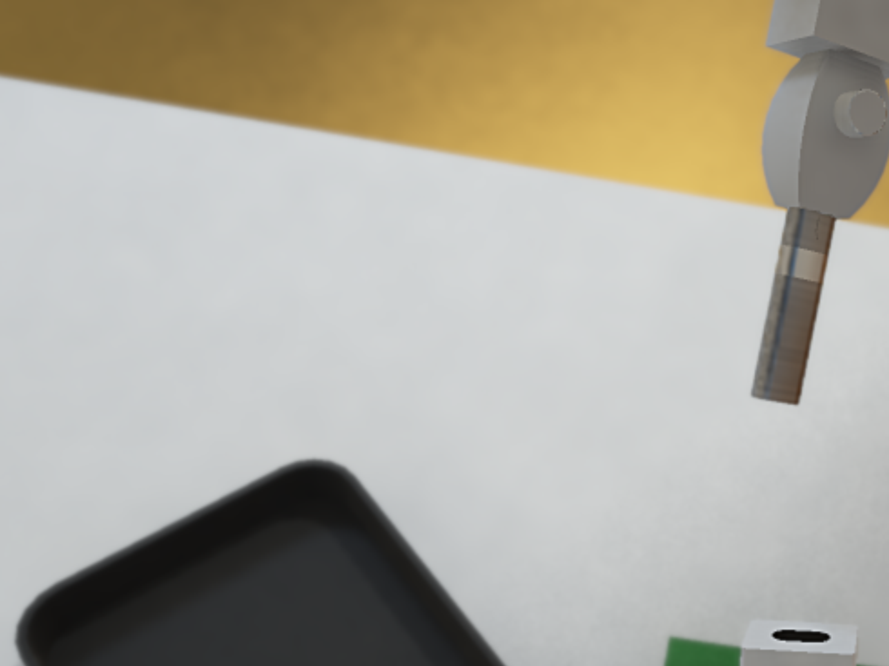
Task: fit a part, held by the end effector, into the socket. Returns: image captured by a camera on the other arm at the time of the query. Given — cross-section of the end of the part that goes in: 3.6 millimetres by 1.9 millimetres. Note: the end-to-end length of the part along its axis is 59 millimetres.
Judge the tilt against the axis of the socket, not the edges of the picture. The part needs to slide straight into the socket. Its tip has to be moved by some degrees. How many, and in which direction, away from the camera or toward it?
6 degrees, away from the camera.

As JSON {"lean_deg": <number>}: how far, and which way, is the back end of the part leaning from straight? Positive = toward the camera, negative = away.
{"lean_deg": -6}

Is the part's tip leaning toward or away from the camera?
It's leaning toward the camera.

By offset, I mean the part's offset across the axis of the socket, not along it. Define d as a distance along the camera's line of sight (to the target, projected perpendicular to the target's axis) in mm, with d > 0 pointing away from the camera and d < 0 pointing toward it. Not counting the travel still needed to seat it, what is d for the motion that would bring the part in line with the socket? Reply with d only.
-4.2

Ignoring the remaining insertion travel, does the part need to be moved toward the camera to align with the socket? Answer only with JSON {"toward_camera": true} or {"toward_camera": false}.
{"toward_camera": true}

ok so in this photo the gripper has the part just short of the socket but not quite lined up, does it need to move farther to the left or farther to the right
farther to the right

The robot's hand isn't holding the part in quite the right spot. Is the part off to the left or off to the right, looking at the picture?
It's off to the left.

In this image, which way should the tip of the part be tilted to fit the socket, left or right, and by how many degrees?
Right, 9 degrees

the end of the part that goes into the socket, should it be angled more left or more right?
right

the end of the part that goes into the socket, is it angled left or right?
left
